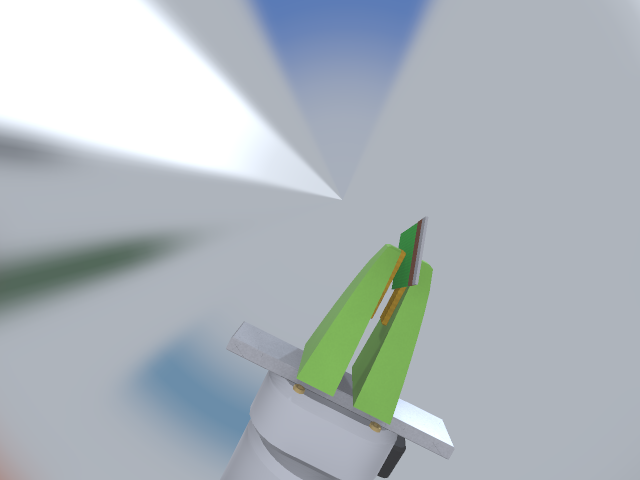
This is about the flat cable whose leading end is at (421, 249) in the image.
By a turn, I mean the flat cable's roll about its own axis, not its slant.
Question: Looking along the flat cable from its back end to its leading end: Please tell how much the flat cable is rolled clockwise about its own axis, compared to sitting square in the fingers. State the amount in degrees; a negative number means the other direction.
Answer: 15.0
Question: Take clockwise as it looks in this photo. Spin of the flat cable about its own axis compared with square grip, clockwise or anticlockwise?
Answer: anticlockwise
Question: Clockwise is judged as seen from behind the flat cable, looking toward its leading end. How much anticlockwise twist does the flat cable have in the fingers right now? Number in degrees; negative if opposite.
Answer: -15.0
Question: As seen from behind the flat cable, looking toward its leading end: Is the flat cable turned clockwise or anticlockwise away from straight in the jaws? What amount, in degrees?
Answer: 15.0° clockwise
